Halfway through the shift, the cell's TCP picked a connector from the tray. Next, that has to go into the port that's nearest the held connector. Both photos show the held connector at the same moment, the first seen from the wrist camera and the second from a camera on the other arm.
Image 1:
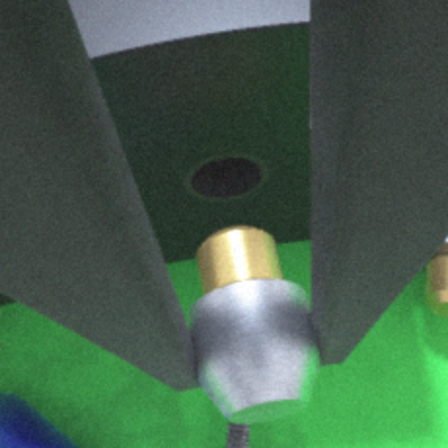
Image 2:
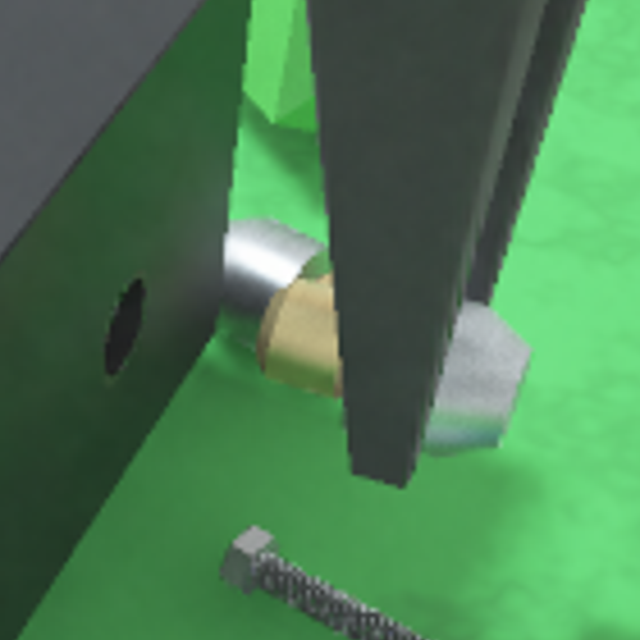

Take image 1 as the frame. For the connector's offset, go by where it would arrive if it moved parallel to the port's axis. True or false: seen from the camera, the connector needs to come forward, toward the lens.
False

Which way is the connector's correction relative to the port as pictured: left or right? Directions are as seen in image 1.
Right

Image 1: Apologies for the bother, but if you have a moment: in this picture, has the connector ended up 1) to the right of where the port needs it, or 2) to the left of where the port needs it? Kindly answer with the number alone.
2

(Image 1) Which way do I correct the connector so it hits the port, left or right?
right
